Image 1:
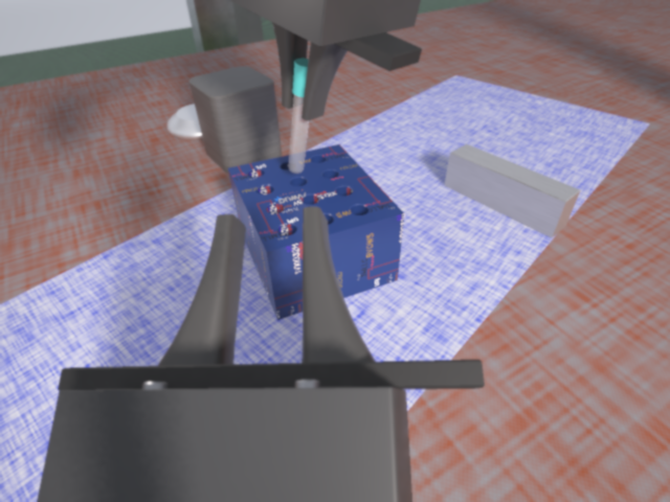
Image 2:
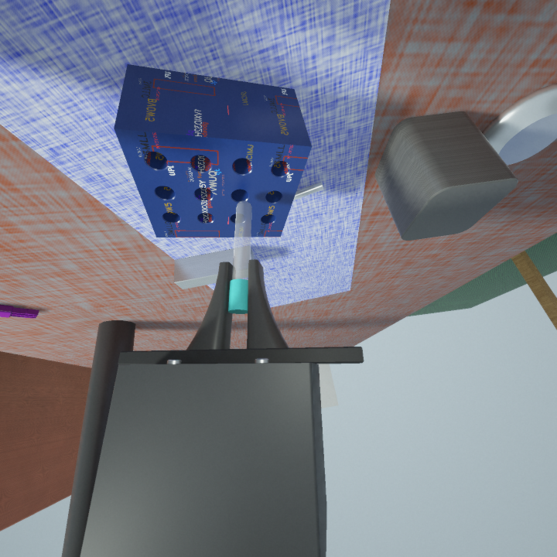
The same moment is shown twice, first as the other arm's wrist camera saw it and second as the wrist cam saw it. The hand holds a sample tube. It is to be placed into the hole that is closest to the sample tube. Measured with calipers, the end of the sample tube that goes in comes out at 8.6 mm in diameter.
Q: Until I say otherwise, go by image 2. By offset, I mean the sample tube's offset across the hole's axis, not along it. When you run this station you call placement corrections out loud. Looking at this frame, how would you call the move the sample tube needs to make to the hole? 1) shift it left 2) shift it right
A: 1
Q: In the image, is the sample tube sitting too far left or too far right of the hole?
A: Right
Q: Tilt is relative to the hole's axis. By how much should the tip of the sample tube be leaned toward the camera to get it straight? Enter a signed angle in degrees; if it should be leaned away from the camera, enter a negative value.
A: -6.1°
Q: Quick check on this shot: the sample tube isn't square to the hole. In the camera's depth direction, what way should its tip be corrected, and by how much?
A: Away from the camera, 6.1°
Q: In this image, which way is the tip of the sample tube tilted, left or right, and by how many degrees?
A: Right, 7.8 degrees
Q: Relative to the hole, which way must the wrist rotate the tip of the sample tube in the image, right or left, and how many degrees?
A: Left, 7.8 degrees
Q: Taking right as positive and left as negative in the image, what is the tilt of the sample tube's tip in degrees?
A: 7.8°
